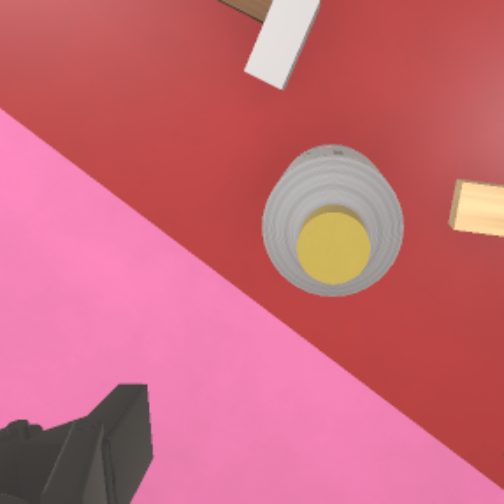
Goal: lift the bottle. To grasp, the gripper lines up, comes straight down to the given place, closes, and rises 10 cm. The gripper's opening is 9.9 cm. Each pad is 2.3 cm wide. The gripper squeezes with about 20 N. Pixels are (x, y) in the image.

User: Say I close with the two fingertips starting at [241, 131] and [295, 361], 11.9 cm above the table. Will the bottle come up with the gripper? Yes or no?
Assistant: No
